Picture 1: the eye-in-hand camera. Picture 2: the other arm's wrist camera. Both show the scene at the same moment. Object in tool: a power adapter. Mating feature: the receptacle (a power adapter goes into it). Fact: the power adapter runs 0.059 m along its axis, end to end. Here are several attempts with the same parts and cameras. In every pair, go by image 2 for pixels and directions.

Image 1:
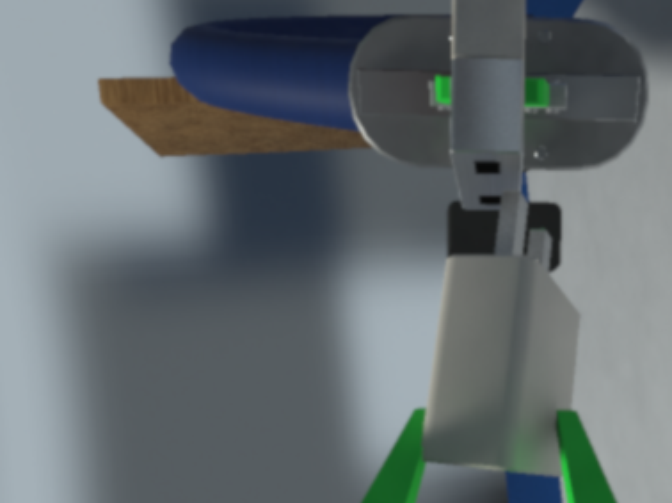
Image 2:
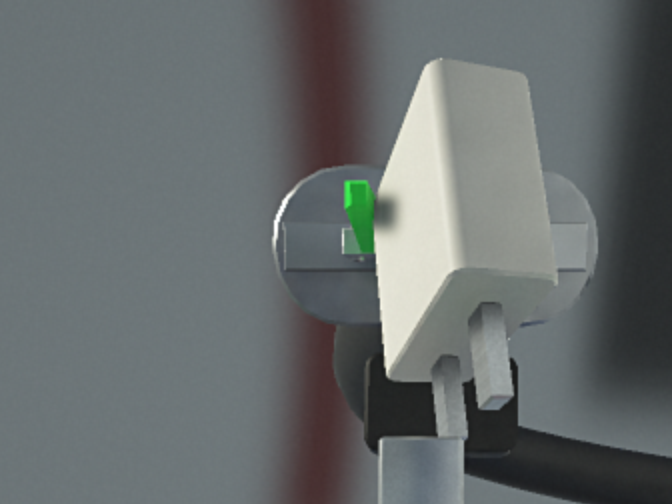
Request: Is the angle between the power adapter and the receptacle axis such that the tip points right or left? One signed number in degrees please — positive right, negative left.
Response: 6

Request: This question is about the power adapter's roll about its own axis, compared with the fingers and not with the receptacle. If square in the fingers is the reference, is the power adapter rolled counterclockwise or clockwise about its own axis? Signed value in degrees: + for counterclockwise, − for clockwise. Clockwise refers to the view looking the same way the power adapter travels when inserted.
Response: 18

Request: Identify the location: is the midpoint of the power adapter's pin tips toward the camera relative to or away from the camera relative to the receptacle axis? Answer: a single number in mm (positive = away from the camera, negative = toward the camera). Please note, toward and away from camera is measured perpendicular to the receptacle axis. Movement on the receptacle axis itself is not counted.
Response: -7.8

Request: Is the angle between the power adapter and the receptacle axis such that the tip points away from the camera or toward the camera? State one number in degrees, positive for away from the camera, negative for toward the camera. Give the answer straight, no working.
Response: -6

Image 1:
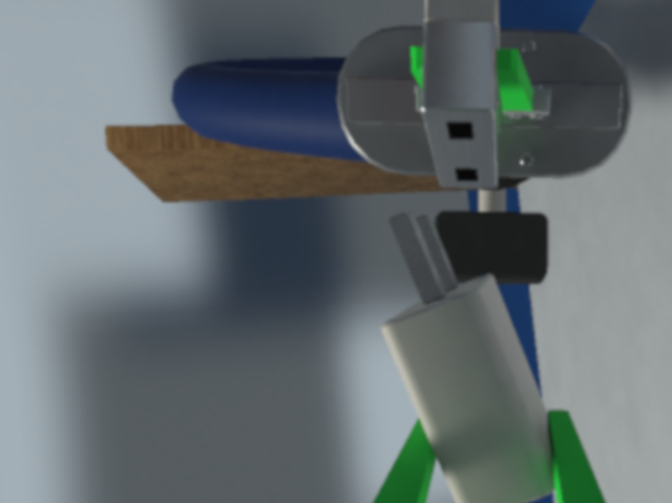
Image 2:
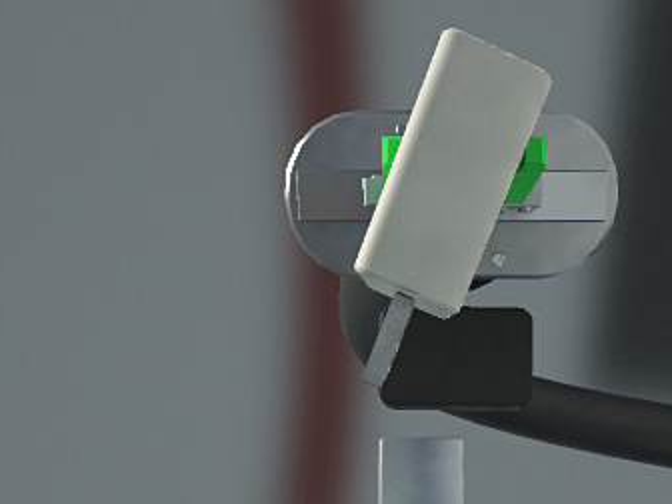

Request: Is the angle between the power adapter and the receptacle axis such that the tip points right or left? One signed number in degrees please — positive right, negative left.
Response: -21

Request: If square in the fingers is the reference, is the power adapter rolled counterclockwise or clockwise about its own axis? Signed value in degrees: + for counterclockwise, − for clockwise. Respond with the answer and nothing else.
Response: 2

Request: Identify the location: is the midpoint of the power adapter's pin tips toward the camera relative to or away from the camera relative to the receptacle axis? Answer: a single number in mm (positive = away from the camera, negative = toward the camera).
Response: 6.9

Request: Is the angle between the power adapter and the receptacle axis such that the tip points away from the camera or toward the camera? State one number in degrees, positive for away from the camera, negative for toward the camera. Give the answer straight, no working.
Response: 19

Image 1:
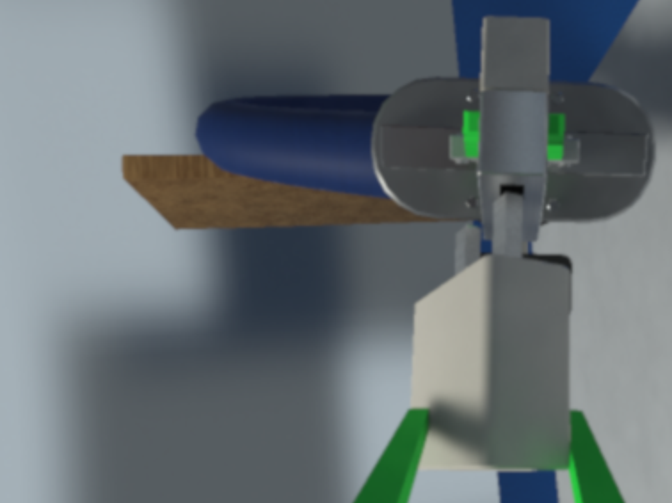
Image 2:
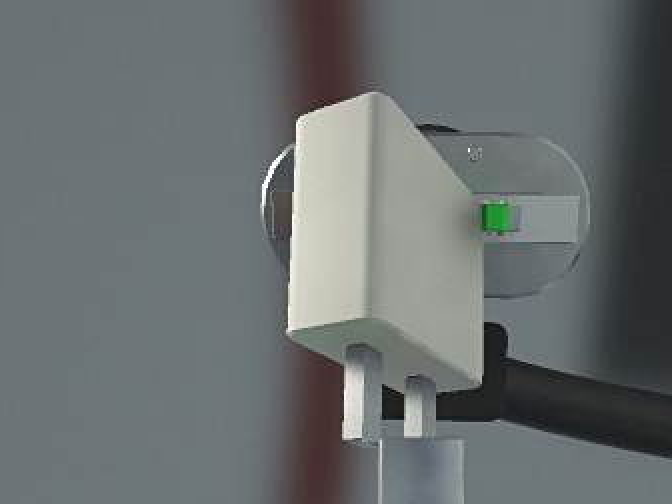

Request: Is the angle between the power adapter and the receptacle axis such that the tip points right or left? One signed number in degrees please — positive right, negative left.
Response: -1

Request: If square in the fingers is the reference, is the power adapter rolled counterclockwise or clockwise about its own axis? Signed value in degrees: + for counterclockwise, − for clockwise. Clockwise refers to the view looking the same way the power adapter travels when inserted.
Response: -27

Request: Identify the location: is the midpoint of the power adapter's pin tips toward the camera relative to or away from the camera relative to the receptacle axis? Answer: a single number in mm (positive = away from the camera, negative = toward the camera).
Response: -1.0

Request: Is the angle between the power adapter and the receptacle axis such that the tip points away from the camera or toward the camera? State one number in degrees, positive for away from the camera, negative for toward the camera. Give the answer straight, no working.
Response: 0

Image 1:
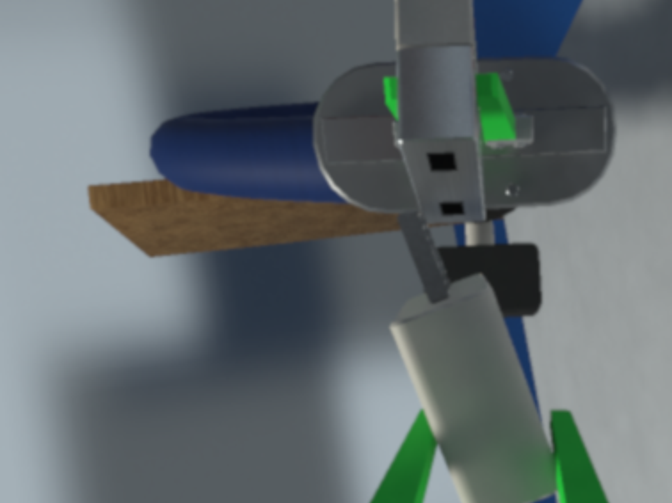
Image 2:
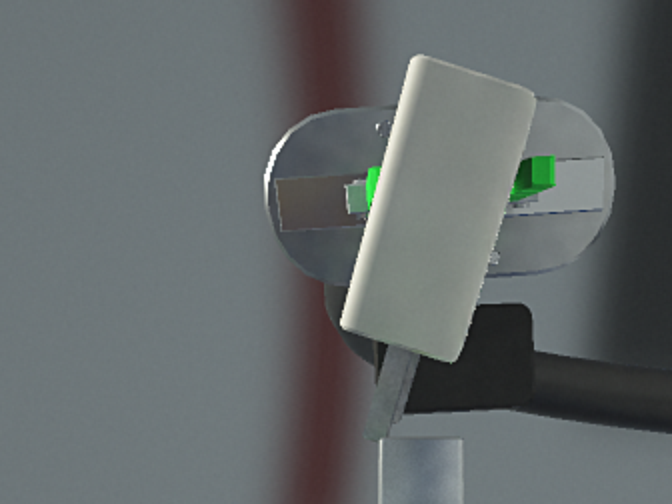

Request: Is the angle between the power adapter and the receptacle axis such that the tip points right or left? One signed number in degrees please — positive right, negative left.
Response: -16

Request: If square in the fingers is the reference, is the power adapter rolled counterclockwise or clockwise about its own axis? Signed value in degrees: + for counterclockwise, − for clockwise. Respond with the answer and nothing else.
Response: -5

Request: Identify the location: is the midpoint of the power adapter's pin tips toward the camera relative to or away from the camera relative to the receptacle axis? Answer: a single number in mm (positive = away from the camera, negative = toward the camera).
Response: 0.4

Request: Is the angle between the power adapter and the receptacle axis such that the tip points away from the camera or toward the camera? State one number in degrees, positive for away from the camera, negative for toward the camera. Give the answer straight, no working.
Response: 23

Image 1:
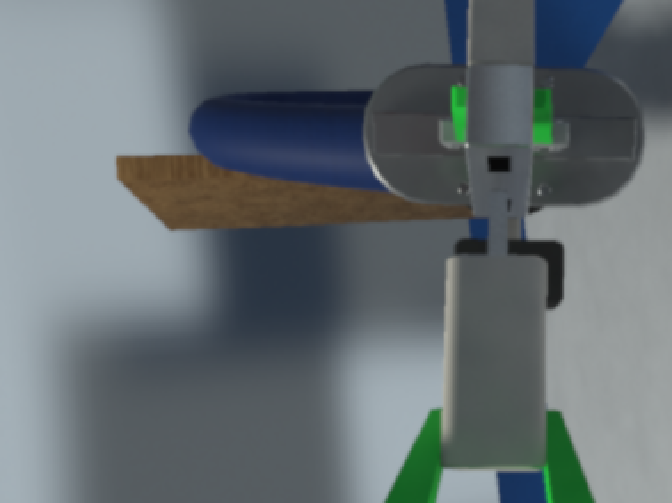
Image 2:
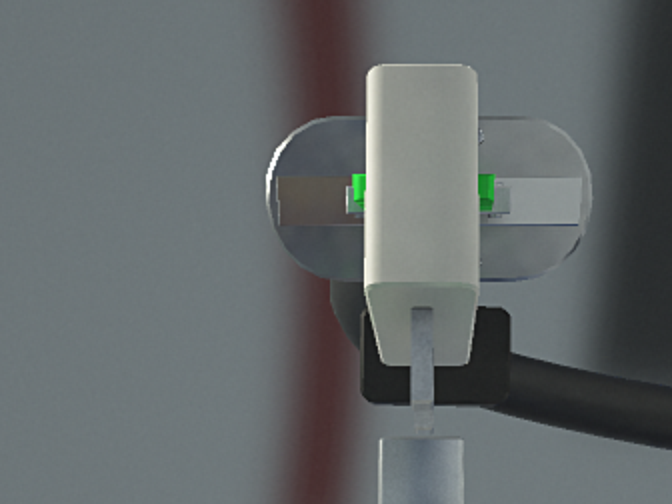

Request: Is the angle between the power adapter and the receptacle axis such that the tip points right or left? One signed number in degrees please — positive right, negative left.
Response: 0

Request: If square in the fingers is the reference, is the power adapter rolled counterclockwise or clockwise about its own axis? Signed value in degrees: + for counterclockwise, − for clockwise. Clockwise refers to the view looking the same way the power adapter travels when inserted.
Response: 0

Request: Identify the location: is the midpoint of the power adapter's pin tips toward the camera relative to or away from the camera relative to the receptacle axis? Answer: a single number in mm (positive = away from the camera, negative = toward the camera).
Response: 0.0

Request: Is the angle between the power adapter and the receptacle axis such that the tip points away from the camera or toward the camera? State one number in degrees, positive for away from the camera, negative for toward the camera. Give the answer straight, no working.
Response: 0

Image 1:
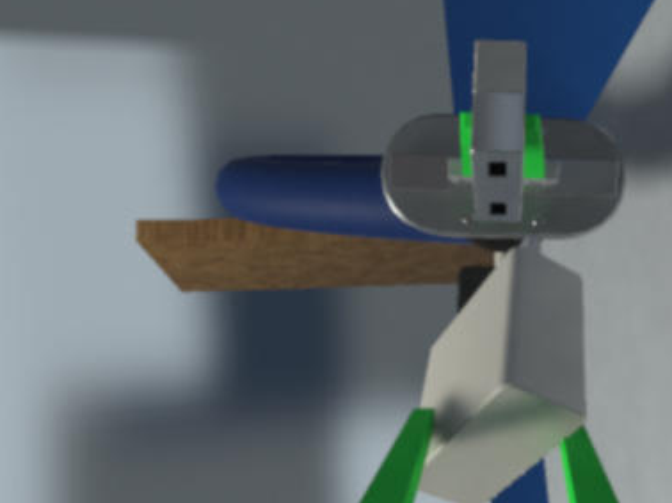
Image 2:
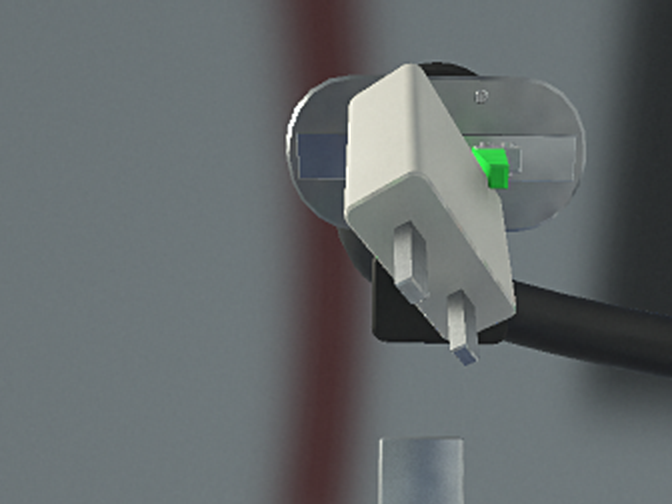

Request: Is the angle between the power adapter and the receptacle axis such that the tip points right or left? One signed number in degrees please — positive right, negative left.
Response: 2

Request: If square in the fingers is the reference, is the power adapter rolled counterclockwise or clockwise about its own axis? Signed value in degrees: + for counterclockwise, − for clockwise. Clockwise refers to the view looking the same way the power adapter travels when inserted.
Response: -31

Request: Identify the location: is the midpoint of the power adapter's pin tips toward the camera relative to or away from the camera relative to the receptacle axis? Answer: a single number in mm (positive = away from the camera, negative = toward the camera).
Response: 6.5

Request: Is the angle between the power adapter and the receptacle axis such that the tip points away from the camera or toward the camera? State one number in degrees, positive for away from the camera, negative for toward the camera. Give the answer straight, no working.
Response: -25
